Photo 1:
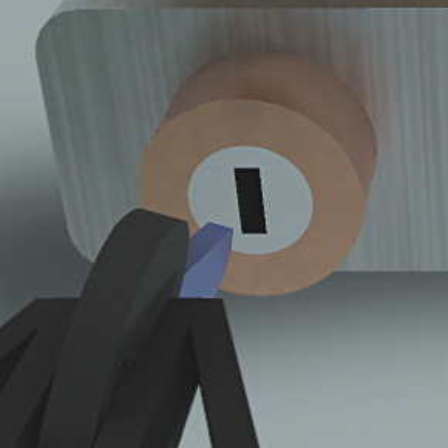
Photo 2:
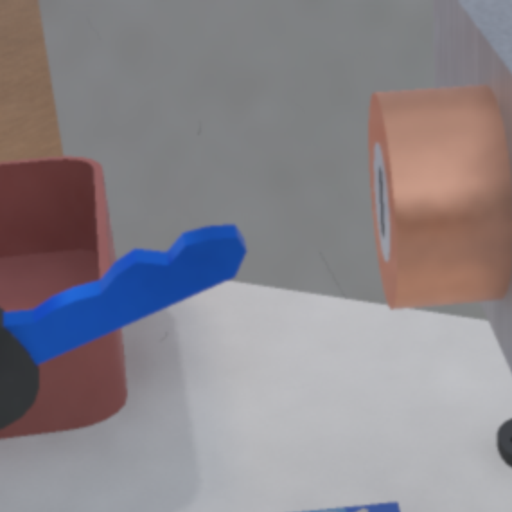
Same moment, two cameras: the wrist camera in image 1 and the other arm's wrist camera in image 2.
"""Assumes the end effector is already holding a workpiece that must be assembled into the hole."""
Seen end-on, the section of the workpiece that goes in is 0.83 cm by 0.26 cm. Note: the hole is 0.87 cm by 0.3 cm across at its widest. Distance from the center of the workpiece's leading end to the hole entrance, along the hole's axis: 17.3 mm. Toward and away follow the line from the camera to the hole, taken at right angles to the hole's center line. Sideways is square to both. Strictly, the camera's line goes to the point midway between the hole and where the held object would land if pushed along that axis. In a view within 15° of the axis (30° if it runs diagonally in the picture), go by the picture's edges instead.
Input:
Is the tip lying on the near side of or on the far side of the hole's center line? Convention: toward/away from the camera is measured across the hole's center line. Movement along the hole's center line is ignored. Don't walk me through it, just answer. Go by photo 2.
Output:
far side
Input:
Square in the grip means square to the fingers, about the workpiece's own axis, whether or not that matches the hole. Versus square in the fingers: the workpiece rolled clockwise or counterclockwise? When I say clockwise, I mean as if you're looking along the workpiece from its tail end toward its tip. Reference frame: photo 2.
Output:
clockwise
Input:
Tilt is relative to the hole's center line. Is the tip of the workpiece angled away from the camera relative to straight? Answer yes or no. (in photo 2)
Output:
no
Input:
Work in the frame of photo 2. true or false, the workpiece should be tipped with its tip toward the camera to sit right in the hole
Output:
false
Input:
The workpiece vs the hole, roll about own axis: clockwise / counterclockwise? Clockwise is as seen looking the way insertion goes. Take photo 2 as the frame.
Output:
clockwise
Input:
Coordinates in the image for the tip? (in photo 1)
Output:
[216, 258]
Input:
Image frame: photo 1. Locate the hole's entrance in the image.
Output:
[250, 201]
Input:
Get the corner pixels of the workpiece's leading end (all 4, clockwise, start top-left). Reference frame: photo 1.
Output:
[207, 243], [231, 250], [225, 273], [200, 266]
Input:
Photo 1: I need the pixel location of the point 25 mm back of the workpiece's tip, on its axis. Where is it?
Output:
[163, 310]
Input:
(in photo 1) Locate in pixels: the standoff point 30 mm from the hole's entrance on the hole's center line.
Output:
[193, 353]
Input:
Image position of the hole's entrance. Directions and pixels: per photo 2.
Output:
[382, 202]
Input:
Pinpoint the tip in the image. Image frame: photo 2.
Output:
[241, 237]
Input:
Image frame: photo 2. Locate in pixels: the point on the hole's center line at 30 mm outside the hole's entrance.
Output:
[131, 222]
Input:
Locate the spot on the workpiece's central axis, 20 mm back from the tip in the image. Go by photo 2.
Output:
[94, 303]
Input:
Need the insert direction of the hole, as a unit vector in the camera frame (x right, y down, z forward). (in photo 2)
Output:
[0.99, -0.10, 0.12]
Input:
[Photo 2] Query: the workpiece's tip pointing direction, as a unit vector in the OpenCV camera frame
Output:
[0.92, -0.38, -0.11]
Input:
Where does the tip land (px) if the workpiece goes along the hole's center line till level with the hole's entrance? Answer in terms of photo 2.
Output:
[383, 226]
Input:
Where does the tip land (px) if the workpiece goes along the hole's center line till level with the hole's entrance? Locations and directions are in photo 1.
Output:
[247, 178]
